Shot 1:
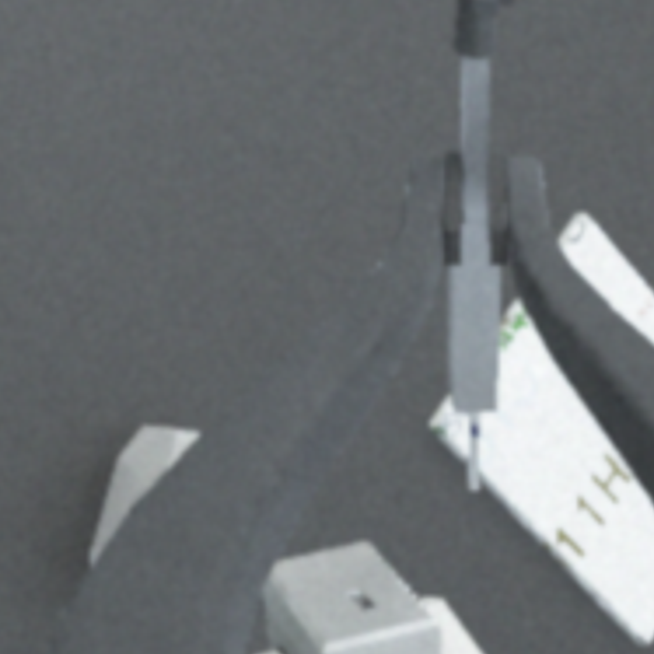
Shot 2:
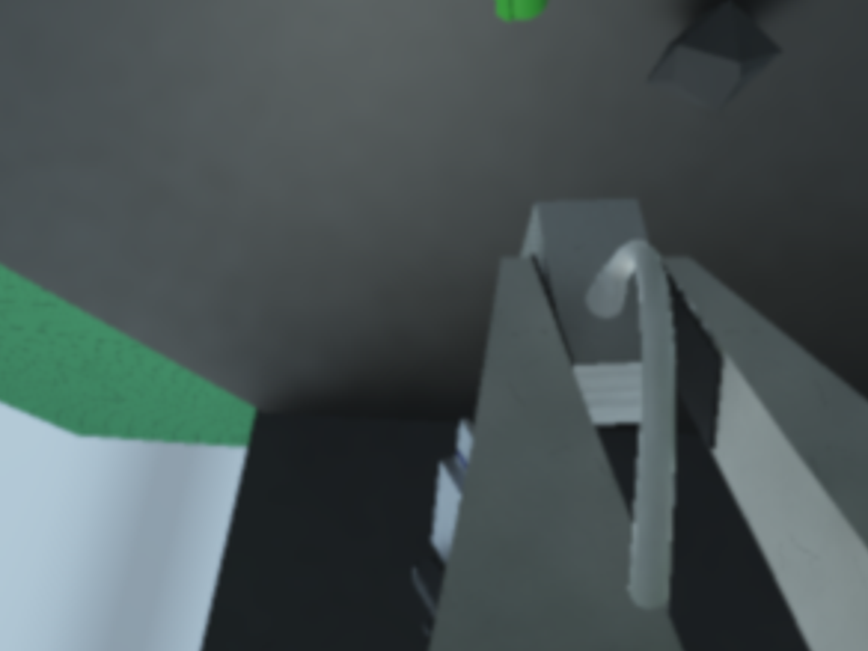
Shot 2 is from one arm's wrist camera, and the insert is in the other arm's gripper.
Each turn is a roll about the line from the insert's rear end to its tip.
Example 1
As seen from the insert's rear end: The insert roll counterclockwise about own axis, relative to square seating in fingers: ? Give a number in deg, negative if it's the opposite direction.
+4
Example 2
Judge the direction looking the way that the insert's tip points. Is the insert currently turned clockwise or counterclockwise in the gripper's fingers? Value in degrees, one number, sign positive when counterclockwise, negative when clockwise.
+4
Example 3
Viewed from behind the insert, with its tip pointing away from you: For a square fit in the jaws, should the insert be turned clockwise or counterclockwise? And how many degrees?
4 deg clockwise
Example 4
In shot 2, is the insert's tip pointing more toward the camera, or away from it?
Toward
